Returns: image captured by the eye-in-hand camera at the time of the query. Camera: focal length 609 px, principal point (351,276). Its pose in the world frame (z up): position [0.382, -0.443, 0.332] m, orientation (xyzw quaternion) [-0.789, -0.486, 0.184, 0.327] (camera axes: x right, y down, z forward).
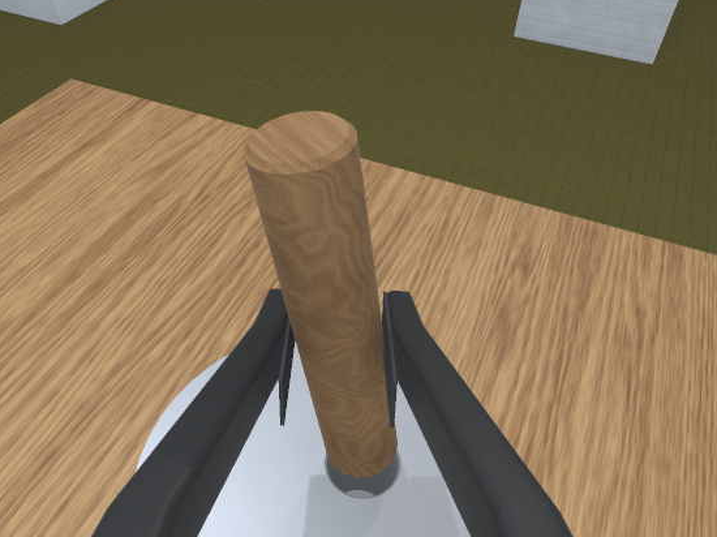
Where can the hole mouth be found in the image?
(362,461)
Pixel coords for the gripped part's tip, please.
(362,447)
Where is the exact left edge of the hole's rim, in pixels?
(327,458)
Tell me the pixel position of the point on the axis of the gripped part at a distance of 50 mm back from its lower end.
(341,343)
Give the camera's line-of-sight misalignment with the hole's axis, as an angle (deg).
27°
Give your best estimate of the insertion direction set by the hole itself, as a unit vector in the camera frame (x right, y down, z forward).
[-0.03, 0.69, 0.72]
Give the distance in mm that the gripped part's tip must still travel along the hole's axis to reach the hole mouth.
8 mm
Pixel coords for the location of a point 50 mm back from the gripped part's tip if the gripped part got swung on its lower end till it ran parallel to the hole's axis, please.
(369,352)
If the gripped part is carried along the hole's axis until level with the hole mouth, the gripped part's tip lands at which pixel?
(361,458)
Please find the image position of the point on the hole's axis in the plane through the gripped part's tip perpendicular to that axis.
(363,450)
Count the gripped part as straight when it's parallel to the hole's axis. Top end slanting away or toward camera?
away
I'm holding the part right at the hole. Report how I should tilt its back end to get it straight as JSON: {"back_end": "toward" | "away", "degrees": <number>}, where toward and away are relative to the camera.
{"back_end": "toward", "degrees": 3}
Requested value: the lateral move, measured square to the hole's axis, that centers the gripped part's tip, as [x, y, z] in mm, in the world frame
[1.3, -0.1, 0.0]
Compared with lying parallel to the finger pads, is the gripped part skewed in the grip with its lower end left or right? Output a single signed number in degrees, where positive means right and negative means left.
+9
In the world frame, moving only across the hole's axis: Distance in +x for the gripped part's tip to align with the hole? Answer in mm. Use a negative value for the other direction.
+1
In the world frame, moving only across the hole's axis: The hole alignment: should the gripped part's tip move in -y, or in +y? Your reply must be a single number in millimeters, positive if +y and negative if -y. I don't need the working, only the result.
0
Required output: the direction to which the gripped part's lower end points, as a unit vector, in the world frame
[0.12, 0.10, -0.99]
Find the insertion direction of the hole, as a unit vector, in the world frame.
[0.00, 0.00, -1.00]
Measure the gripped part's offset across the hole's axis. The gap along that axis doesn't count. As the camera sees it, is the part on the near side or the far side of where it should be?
the far side
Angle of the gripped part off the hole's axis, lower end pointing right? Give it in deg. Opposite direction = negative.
+9
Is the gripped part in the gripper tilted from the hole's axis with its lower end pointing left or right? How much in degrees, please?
Right, 9°
